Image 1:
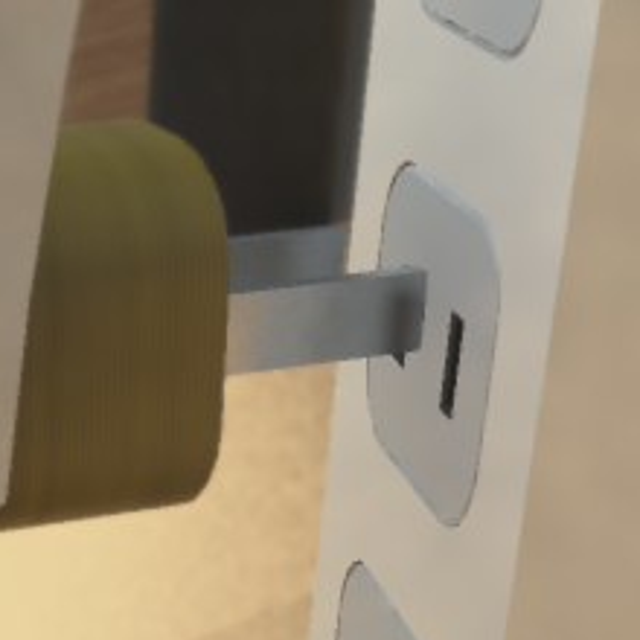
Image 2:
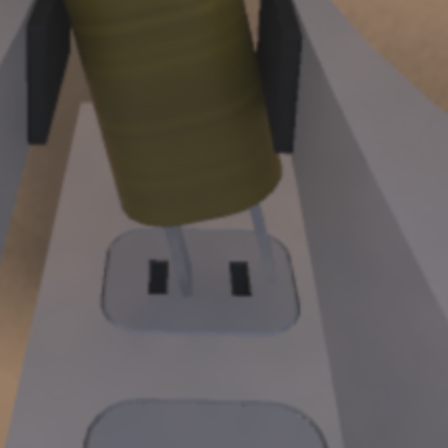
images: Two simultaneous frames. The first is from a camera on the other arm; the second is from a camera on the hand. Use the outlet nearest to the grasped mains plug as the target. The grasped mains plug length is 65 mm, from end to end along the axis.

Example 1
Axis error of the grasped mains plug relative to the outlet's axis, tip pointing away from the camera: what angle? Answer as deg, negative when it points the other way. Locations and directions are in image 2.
-1.0

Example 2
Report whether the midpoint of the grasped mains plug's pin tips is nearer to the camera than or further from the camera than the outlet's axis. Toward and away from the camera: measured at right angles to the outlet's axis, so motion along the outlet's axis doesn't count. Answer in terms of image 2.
nearer

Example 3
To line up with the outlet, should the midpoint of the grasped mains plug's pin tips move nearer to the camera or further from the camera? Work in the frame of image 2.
further

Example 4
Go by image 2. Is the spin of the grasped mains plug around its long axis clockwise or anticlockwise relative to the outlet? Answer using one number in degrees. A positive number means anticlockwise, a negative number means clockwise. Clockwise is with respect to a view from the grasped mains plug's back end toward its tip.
0.0

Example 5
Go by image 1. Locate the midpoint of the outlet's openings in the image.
(426, 340)

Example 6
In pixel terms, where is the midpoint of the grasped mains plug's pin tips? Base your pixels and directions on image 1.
(380, 285)

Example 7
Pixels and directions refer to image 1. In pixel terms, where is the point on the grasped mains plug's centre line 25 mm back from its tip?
(90, 321)

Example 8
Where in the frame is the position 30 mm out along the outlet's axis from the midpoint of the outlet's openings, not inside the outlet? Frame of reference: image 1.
(47, 345)

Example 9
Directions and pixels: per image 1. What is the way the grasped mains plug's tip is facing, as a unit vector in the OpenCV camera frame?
[0.95, -0.16, 0.28]

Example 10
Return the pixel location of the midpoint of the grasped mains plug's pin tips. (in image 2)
(229, 276)

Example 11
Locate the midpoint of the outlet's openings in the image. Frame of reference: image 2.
(199, 277)

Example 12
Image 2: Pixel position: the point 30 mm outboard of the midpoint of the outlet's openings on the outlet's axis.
(202, 103)

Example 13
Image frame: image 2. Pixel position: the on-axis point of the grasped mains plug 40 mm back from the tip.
(167, 35)

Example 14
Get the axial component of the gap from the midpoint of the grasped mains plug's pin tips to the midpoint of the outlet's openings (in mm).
2.8 mm

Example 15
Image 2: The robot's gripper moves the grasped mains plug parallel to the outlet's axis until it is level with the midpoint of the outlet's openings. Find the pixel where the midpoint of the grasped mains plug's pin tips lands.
(228, 292)

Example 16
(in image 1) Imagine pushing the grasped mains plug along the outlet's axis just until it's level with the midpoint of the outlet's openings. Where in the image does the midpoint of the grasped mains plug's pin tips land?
(415, 285)
